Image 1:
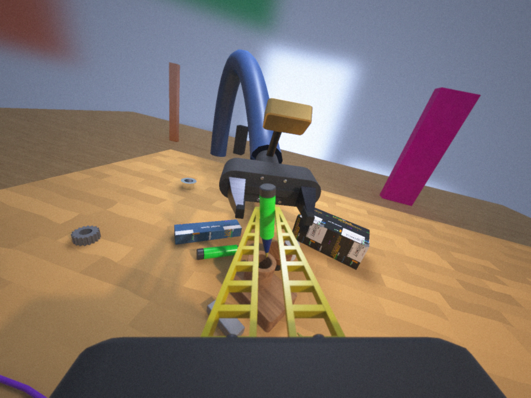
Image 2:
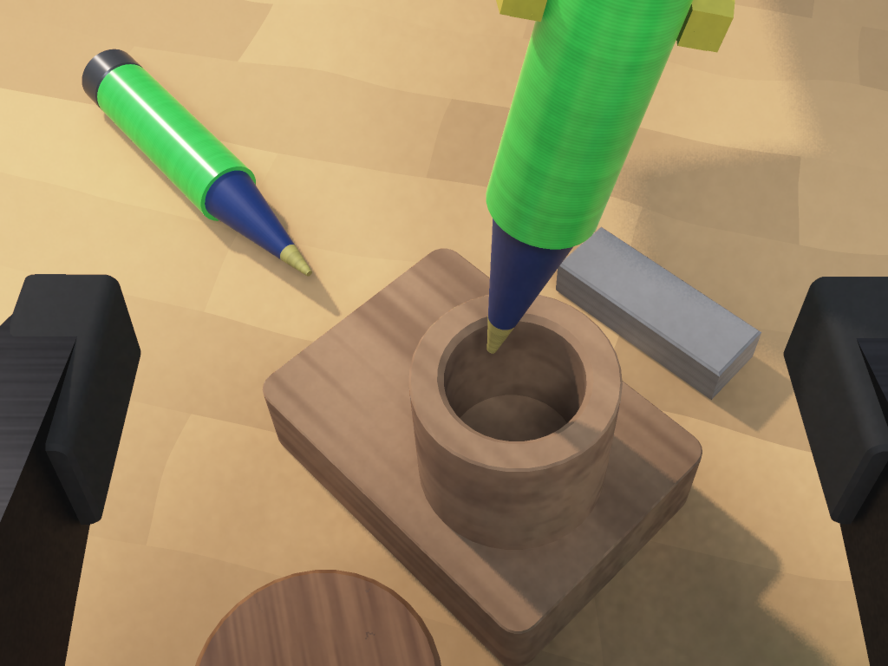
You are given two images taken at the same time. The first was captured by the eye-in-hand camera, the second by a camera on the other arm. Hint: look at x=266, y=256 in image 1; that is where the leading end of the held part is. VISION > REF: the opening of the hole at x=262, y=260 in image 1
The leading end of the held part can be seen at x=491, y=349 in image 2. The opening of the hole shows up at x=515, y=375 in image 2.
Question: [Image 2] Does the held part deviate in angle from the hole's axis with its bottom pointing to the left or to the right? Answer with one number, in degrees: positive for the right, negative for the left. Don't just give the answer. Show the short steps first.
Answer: Bottom at x=491, y=349
50 mm back along its center line: x=576, y=111
If it were straight, that would be at x=493, y=117
The difference has a component of 83.2 px to the right
At about 8.23 px/mm, that's 83.2 / 8.23 = 10.1 mm
Its top leans asin(10.1 / 50) = 12° that way, so its bottom points to the left
Final answer: -12
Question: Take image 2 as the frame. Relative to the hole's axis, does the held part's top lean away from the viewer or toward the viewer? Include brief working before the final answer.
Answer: If it were straight, the held part would be seen about 34° from end-on
It's seen about 38° from end-on
Its top leans 38 - 34 = 4° away from the viewer, so its bottom points toward the viewer
Final answer: Away
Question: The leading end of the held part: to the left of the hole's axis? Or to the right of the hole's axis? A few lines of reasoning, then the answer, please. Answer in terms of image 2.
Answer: Bottom at x=491, y=349, hole at x=515, y=375
Gap along the axis ≈ 7.2 mm
Pushed straight in, it lands at x=491, y=373
Its miss has a component of 23.4 px to the left
Scale that way ≈ 6.04 px/mm
Offset = 23.4 / 6.04 = 3.9 mm
Final answer: Left
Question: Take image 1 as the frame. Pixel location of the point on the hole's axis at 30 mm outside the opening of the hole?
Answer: x=267, y=241
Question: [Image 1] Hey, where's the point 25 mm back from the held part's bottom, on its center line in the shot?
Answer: x=266, y=240
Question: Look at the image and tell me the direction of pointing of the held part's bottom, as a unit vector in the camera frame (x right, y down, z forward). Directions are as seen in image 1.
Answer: [0.00, 0.88, 0.48]
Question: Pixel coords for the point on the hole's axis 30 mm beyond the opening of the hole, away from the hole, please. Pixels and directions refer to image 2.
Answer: x=519, y=261
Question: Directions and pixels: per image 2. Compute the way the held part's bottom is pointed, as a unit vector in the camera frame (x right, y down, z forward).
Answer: [-0.17, 0.60, 0.78]
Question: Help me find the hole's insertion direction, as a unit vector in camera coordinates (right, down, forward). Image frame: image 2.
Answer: [0.03, 0.57, 0.82]
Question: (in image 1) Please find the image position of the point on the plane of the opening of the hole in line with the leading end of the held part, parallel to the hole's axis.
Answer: x=265, y=261
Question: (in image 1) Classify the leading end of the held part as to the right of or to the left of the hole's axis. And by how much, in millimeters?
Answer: 3.8 mm right
